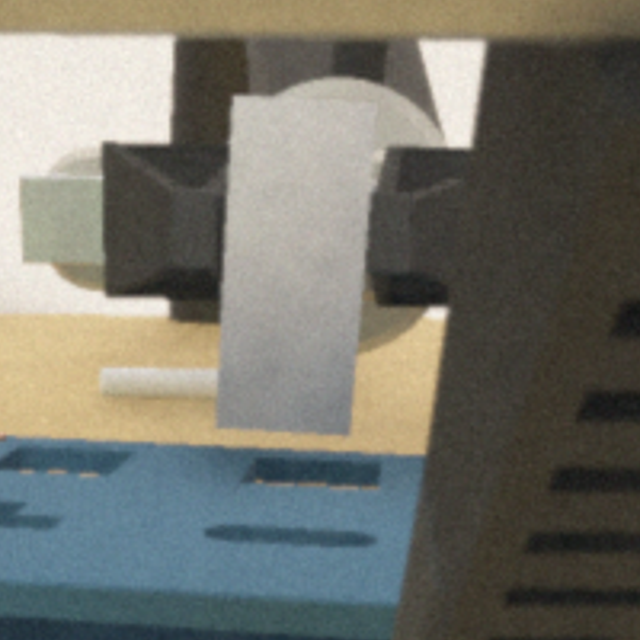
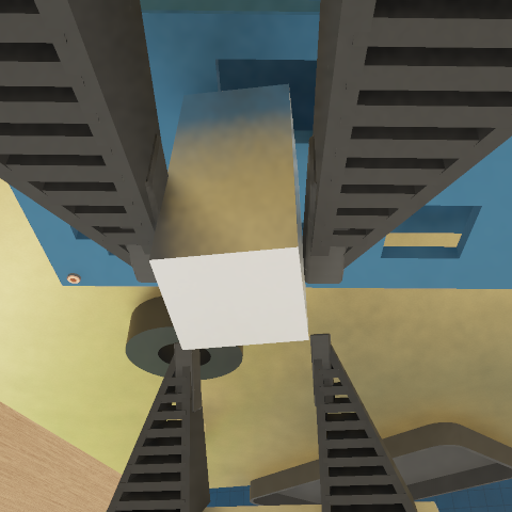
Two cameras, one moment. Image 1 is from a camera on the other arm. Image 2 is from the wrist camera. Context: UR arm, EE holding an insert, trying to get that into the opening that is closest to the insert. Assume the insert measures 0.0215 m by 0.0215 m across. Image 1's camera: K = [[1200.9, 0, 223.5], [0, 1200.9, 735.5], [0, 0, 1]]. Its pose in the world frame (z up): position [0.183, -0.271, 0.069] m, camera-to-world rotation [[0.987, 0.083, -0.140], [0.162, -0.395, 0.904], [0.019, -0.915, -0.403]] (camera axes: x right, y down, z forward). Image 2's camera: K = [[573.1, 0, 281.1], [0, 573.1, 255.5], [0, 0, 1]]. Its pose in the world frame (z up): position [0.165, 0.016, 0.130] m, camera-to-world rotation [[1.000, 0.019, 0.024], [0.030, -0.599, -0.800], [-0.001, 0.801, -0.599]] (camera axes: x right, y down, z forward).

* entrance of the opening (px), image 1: (313, 472)
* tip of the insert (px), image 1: (281, 431)
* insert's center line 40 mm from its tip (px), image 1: (298, 172)
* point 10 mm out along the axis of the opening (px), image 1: (316, 412)
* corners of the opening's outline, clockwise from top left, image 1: (256, 457), (381, 463), (378, 489), (240, 482)
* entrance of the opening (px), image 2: (270, 104)
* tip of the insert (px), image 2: (244, 135)
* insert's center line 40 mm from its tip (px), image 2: (237, 266)
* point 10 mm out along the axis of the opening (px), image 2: (270, 135)
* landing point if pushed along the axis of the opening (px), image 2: (245, 113)
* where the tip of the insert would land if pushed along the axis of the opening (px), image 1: (279, 473)
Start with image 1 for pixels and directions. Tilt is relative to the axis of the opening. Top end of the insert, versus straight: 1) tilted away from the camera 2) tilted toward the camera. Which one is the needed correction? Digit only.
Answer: 2
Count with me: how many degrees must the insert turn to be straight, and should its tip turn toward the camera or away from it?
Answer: 9 degrees, away from the camera.
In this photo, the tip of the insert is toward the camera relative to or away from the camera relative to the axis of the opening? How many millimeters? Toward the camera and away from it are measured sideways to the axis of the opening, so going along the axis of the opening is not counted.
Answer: toward, 2.1 mm
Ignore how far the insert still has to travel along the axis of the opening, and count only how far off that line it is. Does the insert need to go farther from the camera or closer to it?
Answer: Farther from the camera, by 2.1 mm.
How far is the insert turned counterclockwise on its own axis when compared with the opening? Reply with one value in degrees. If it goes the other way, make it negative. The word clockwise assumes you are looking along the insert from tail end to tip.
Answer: +7
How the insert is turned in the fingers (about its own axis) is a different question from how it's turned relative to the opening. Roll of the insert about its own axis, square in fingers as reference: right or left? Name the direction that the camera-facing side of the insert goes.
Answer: right
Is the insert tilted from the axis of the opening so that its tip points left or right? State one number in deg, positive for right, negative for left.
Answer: -2
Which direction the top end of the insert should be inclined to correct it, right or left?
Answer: It should be inclined to the left.
